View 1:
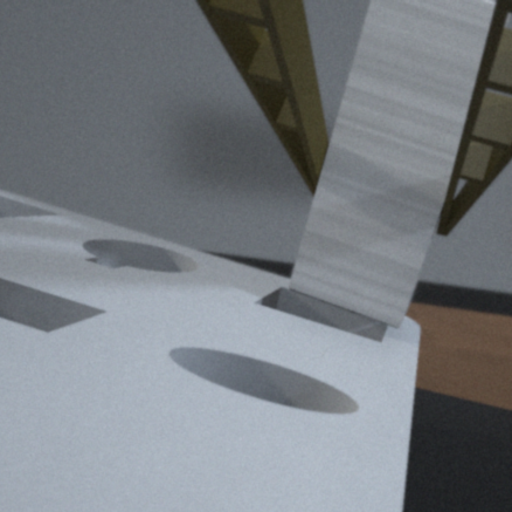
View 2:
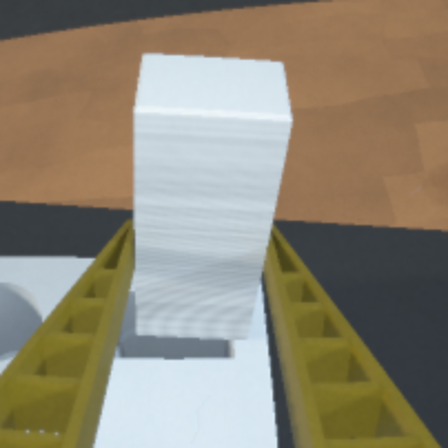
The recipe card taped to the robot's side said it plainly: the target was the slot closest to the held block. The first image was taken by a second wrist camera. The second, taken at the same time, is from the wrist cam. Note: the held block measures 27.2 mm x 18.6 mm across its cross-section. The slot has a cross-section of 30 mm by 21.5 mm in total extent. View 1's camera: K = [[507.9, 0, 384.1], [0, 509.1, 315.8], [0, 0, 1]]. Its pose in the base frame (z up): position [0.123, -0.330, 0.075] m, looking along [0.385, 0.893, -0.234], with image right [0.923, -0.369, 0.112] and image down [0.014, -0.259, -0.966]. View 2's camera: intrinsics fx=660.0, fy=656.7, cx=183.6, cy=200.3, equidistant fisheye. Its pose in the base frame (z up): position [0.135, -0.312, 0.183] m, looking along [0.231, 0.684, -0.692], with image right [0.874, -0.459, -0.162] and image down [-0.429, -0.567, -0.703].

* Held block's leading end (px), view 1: (350, 302)
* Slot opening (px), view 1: (327, 312)
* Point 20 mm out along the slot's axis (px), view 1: (348, 232)
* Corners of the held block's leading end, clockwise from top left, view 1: (291, 290), (311, 280), (403, 313), (396, 328)
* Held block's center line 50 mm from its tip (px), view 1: (417, 94)
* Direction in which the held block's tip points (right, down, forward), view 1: [-0.31, 0.92, 0.24]
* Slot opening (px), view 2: (174, 323)
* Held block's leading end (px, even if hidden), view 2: (192, 309)
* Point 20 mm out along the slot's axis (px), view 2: (174, 275)
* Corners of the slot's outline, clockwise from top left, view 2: (118, 290), (230, 290), (235, 358), (113, 358)
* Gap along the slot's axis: 3.5 mm
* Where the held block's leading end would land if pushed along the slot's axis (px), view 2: (192, 317)
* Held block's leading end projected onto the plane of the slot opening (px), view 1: (346, 316)
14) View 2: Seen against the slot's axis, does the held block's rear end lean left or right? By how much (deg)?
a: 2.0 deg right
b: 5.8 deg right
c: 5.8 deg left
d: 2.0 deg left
a
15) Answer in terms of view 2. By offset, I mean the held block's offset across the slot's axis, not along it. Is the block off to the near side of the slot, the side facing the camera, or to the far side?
far
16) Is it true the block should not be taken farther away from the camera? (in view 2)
Yes
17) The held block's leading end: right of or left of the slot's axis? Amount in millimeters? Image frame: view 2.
Right, 4.6 mm
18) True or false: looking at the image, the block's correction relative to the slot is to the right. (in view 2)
False
